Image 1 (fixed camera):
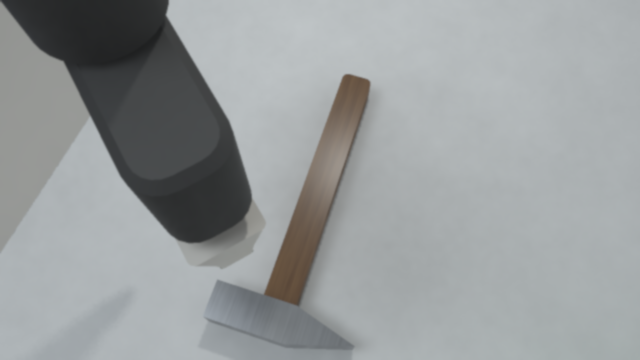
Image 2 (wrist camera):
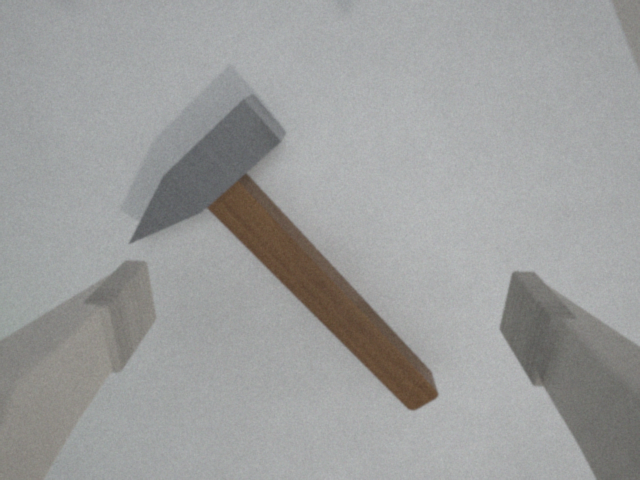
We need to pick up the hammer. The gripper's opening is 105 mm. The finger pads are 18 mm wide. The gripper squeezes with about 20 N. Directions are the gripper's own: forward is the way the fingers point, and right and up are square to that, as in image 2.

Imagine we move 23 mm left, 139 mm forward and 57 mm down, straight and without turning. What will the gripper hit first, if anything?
Nothing
